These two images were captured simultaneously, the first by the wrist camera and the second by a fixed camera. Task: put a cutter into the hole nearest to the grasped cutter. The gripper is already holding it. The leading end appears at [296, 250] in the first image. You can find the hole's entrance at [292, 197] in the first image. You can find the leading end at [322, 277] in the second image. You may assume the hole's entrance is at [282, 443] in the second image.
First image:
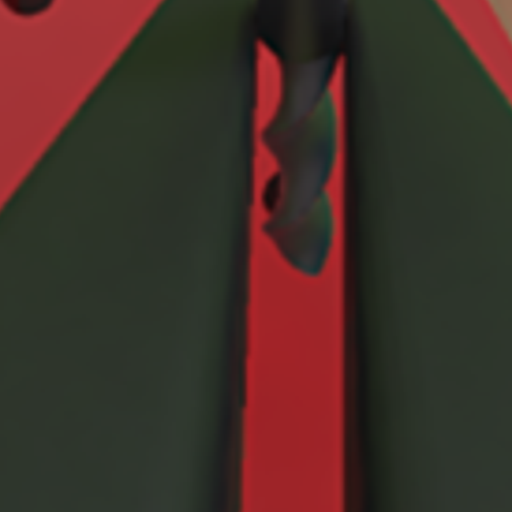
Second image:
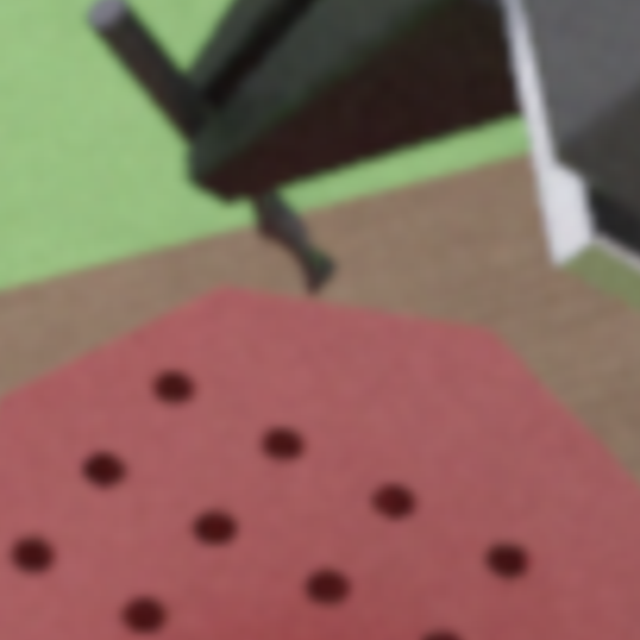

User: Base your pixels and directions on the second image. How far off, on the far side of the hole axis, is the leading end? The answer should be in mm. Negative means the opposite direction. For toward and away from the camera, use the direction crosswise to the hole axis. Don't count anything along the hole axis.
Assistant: 0.4

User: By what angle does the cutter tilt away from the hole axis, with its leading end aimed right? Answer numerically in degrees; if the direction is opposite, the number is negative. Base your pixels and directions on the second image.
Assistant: 30

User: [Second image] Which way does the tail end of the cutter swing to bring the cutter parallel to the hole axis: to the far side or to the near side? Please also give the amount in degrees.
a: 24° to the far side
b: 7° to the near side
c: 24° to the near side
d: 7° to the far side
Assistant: d
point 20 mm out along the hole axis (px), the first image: [296, 207]
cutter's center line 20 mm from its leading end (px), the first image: [299, 125]
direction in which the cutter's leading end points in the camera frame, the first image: [-0.01, 0.59, 0.81]
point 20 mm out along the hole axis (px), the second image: [292, 344]
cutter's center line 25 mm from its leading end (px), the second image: [232, 167]
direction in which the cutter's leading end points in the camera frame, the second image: [0.47, 0.59, 0.66]
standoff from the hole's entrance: 33.0 mm
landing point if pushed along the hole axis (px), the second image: [304, 444]
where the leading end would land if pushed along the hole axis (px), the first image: [290, 225]
